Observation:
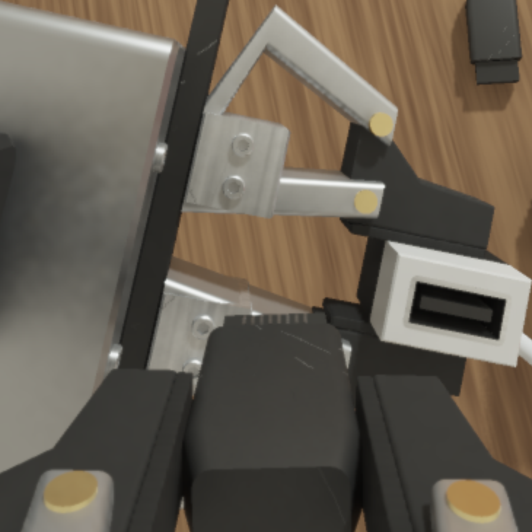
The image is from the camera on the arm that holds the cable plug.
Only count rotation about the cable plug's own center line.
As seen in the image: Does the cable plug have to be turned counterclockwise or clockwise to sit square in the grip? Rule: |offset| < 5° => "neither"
neither
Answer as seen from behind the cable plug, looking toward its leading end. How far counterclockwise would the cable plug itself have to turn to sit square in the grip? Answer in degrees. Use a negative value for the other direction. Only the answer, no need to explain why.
-2.9
